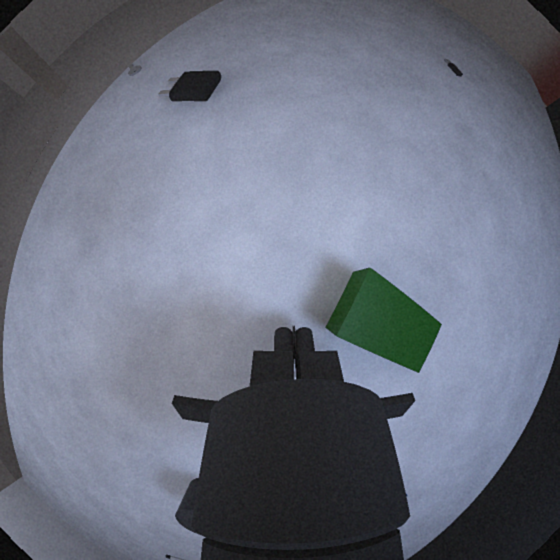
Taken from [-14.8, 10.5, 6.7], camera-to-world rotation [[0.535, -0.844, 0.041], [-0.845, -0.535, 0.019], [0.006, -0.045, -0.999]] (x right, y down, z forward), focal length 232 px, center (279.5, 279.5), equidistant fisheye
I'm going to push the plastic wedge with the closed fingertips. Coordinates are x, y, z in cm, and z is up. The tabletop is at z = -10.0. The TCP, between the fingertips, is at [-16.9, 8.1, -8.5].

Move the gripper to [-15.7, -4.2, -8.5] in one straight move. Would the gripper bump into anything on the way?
No.

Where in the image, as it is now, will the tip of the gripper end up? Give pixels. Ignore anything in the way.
[425, 393]
